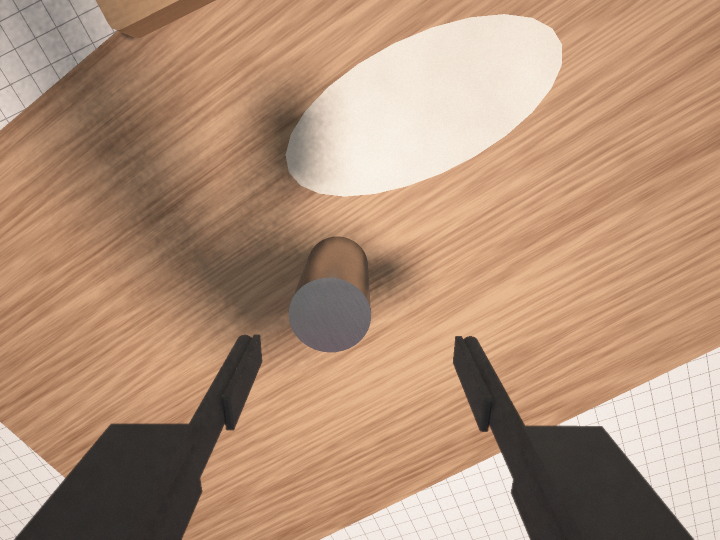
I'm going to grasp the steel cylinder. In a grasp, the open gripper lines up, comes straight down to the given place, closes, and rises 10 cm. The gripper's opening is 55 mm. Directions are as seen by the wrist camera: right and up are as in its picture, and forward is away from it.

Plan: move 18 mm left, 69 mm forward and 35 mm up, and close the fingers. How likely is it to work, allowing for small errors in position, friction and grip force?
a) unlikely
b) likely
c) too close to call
a

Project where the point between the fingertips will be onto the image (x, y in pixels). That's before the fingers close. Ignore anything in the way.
(319, 243)

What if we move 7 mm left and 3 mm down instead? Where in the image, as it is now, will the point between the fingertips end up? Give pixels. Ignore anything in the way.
(333, 359)

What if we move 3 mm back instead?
(357, 350)

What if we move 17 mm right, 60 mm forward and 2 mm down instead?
(396, 325)
